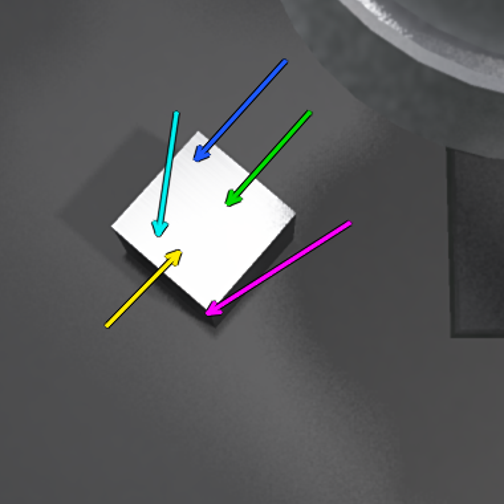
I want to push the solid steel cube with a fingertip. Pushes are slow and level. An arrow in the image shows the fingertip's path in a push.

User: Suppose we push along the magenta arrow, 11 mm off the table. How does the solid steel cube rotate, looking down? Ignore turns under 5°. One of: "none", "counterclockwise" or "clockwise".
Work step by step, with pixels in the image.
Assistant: The push goes from (349, 223) to (208, 313).
In the image, it goes mostly left.
The center of mass is at (207, 233). Projected to the push's height, it's at (208, 238).
The push's line passes below the center of mass.
Pushing left, below the center of mass, turns it clockwise.
Answer: clockwise
